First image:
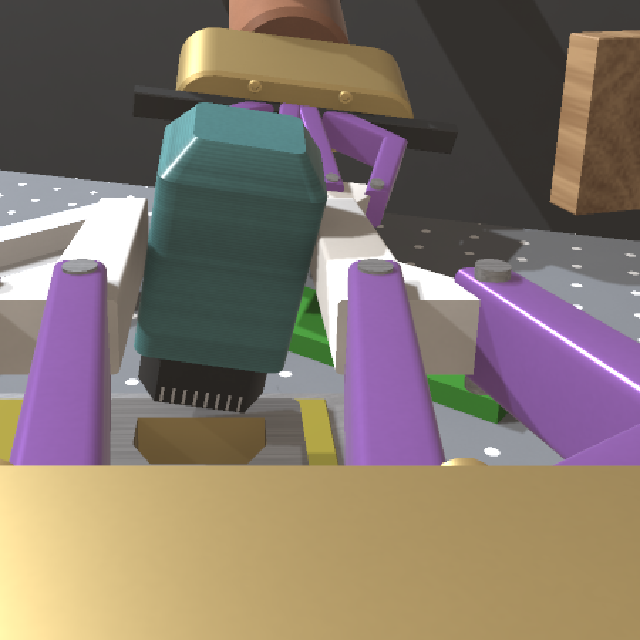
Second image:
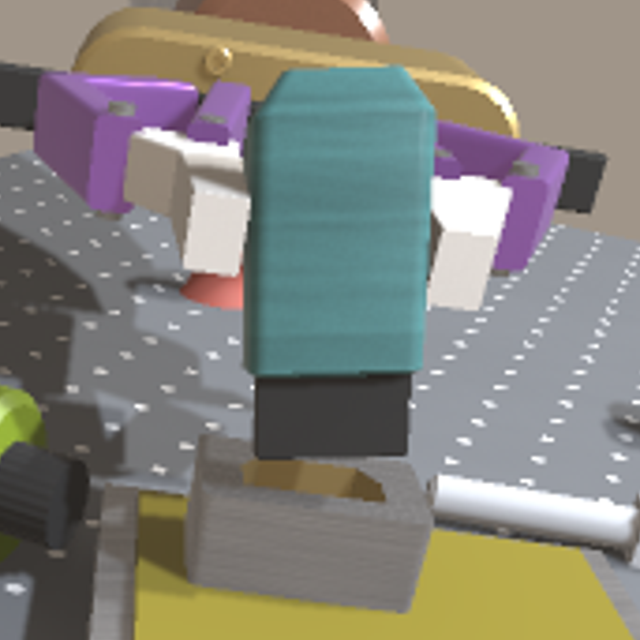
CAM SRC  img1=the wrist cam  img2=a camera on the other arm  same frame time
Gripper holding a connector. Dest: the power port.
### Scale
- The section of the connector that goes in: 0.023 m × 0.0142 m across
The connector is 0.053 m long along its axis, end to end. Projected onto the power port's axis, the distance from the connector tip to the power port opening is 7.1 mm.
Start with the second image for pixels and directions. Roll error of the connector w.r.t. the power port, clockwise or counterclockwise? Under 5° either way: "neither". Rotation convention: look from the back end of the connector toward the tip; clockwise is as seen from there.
neither
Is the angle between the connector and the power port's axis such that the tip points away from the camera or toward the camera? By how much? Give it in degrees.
12° toward
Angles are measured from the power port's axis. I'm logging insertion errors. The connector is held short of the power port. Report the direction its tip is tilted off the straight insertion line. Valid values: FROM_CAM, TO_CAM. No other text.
TO_CAM
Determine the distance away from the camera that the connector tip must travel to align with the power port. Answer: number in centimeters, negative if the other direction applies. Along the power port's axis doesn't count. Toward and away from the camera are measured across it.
+0.82
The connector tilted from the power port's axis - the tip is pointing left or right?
right
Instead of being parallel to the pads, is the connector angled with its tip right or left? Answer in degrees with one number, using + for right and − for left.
+9
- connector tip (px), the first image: [200, 381]
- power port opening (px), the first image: [199, 439]
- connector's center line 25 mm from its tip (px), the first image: [221, 272]
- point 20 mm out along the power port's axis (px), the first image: [198, 338]
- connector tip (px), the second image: [326, 453]
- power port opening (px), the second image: [312, 477]
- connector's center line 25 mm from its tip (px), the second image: [332, 282]
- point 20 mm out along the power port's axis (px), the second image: [339, 355]
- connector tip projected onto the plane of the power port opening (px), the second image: [316, 496]
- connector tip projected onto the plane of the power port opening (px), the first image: [201, 414]
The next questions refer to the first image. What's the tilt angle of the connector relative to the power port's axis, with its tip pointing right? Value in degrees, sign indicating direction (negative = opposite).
-9
